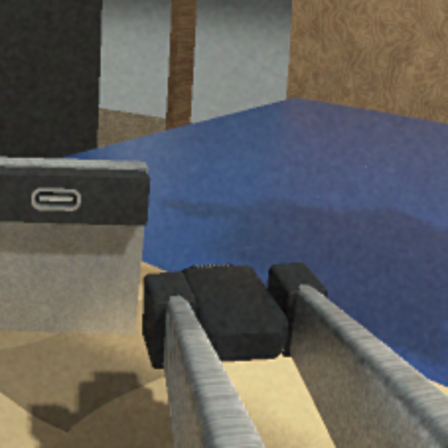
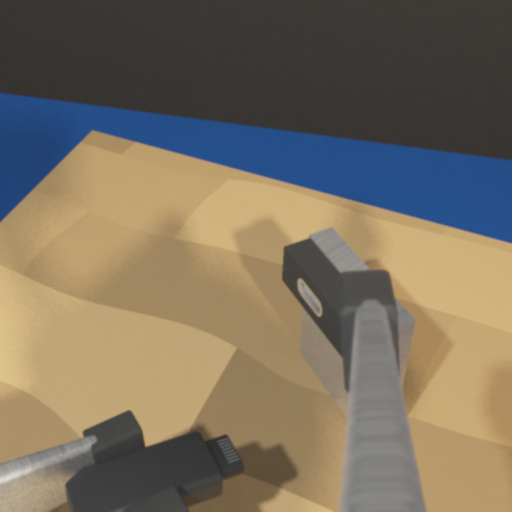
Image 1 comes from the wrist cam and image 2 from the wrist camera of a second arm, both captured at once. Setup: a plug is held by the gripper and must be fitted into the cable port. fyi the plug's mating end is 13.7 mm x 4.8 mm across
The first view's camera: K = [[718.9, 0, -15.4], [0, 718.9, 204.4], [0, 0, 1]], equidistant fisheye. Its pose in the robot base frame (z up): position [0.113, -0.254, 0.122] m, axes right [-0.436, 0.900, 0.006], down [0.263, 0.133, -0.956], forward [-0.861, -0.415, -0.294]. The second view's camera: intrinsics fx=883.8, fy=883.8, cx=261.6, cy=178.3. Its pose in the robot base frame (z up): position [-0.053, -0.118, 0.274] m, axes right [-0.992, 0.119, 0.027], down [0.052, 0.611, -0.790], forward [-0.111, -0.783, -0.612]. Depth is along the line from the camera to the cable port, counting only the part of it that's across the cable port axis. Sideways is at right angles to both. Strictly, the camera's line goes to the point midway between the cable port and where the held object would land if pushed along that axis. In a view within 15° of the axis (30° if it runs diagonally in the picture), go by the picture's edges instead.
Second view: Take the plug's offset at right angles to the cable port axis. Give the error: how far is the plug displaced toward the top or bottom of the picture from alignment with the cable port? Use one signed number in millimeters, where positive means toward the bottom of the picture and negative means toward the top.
+36.5 mm
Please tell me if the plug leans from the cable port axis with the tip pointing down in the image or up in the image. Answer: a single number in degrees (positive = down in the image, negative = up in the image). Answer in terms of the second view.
5
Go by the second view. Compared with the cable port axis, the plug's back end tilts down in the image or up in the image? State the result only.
Up
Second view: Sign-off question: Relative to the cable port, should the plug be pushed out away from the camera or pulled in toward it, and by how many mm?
Out away from the camera, 20.9 mm
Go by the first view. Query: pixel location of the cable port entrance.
[56, 199]
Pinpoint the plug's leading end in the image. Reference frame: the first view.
[211, 272]
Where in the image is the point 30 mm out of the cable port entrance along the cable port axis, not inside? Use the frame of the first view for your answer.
[57, 229]
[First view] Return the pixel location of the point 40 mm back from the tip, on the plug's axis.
[241, 330]
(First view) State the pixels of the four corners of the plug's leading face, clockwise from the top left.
[187, 265], [236, 263], [235, 280], [186, 282]
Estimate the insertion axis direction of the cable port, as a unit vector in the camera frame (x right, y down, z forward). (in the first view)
[0.08, -0.29, 0.95]
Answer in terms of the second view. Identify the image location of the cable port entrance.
[309, 297]
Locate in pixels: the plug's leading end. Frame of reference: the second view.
[235, 453]
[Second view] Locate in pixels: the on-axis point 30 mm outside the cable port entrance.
[232, 326]
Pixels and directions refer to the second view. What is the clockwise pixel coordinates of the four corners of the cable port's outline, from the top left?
[299, 279], [320, 305], [319, 315], [299, 289]
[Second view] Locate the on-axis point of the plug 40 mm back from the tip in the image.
[103, 497]
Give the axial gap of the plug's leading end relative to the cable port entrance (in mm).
49.9 mm
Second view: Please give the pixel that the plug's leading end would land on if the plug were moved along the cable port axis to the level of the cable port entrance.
[375, 392]
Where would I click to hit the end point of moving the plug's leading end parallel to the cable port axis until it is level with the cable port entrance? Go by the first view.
[180, 215]
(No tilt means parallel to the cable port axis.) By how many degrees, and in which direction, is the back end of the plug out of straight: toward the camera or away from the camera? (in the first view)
5°, toward the camera
